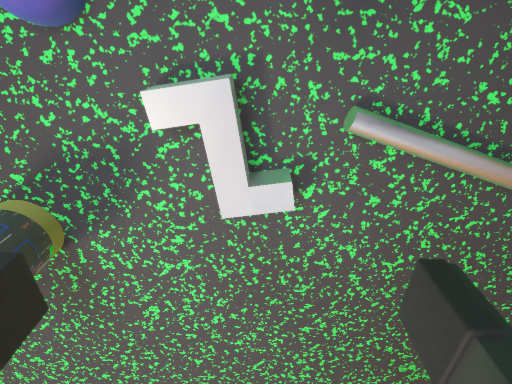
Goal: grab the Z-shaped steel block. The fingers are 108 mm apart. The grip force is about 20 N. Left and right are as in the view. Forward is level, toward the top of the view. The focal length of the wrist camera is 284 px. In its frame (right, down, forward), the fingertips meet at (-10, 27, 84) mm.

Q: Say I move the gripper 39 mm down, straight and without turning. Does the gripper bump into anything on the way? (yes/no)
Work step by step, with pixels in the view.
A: Path of the gripper's tip: (221, 285) to (232, 213)
Height above the table: 138 mm to 98 mm
Nothing is in the way.
Answer: no

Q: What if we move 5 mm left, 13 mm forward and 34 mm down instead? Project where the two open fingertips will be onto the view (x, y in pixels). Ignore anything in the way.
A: (73, 188) and (359, 192)

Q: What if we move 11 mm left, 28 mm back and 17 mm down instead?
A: (65, 300) and (340, 304)

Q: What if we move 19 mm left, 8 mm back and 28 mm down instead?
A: (44, 243) and (319, 247)

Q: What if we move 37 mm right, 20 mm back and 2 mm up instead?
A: (172, 332) and (509, 337)

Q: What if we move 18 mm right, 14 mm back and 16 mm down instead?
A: (131, 278) and (424, 282)

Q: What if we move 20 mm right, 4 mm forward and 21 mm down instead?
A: (131, 230) and (438, 235)

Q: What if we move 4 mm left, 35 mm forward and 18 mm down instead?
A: (21, 147) and (393, 152)

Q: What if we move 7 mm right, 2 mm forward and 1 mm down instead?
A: (62, 274) and (430, 280)
